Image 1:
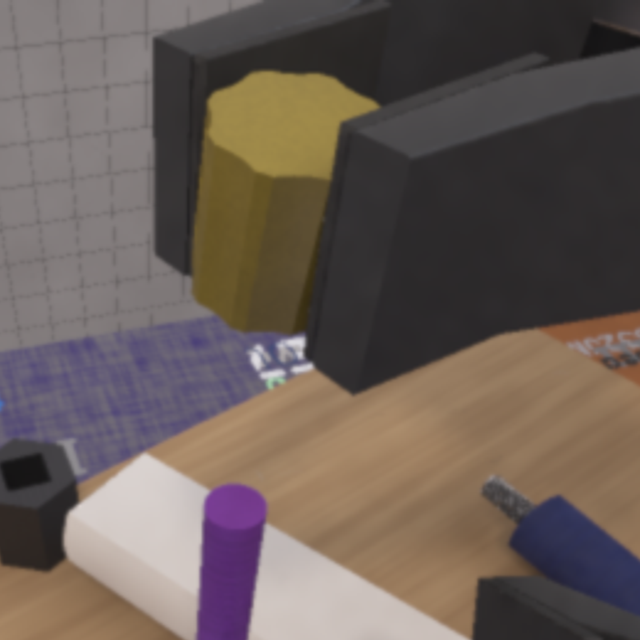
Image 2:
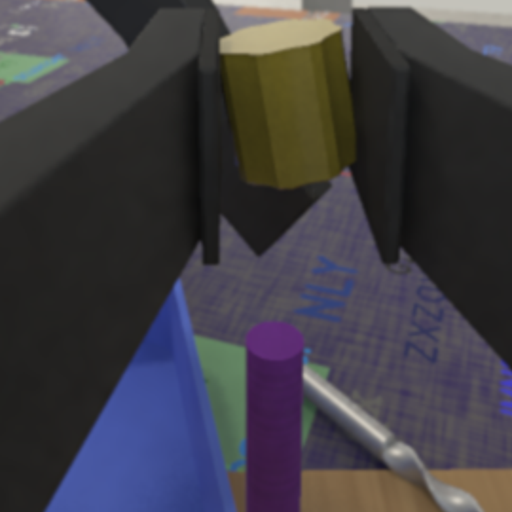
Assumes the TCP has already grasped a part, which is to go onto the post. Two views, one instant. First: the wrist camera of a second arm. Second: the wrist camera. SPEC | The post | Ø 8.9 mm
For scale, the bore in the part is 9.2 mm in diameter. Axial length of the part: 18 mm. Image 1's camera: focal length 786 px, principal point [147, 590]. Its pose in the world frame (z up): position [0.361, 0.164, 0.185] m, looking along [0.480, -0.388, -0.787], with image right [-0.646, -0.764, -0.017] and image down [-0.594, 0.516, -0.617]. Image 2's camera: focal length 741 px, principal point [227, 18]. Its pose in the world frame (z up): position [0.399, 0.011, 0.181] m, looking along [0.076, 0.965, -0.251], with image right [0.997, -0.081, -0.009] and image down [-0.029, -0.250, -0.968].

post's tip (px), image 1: [235, 506]
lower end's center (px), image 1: [264, 283]
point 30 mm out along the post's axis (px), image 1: [254, 312]
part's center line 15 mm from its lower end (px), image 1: [290, 152]
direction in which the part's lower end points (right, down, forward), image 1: [-0.04, 0.48, 0.88]
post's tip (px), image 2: [274, 339]
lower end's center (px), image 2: [297, 161]
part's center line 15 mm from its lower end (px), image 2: [279, 56]
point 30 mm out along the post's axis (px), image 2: [276, 156]
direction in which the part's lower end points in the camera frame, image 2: [0.17, 0.96, 0.20]
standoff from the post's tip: 30.9 mm
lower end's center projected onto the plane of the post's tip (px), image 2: [294, 355]
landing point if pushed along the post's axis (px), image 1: [242, 484]
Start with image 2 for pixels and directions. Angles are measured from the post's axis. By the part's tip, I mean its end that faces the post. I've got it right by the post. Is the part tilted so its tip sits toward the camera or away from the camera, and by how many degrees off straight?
Tip toward the camera, 2°
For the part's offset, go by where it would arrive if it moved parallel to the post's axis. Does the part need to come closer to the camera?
No.
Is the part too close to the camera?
Yes.
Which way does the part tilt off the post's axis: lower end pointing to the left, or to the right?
right
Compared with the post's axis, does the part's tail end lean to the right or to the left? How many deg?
left, 10 degrees
